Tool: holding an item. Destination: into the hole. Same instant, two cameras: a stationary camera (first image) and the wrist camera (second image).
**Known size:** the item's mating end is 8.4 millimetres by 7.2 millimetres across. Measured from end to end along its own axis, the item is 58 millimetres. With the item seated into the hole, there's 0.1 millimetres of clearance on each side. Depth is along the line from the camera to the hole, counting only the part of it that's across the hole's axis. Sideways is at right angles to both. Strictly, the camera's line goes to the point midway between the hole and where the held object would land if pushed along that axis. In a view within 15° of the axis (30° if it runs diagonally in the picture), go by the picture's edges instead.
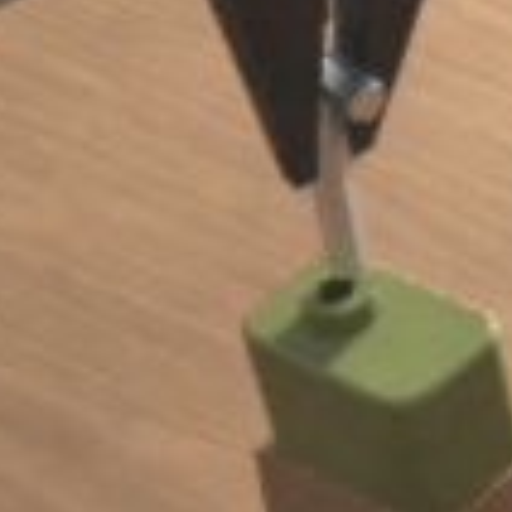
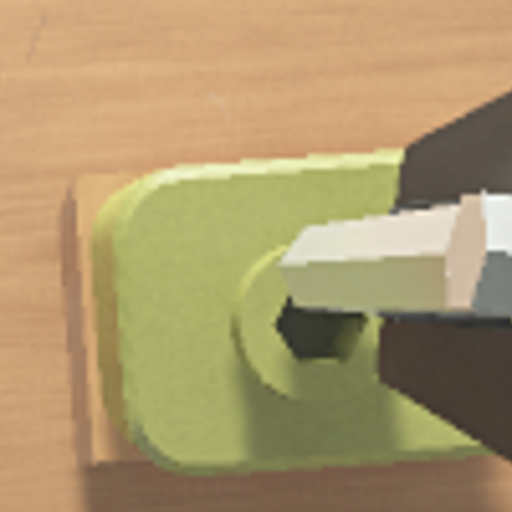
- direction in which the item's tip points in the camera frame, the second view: [-0.04, -0.03, 1.00]
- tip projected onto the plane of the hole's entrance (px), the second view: (317,270)

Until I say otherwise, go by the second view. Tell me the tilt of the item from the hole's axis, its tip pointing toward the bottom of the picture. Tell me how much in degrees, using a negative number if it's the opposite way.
1
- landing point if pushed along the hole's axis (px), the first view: (352,275)
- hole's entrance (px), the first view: (335,289)
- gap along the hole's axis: 2.2 mm
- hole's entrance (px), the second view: (321,322)
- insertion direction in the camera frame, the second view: [0.02, -0.04, 1.00]
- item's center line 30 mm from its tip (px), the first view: (326,152)
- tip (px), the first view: (350,266)

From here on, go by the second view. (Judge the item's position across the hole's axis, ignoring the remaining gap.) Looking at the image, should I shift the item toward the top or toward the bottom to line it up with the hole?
Shift it toward the bottom of the image.

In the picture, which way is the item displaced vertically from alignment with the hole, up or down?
Up

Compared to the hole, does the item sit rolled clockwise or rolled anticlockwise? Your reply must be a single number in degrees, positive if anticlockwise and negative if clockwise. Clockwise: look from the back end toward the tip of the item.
-11
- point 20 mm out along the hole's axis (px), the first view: (313,212)

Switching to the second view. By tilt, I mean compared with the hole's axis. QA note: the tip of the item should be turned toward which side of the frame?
Right
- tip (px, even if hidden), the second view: (322,270)

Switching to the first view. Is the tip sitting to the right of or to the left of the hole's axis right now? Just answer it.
right

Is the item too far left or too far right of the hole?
right

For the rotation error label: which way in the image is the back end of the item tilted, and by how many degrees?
Right, 3°

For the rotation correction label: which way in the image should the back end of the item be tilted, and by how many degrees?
Left, 3°
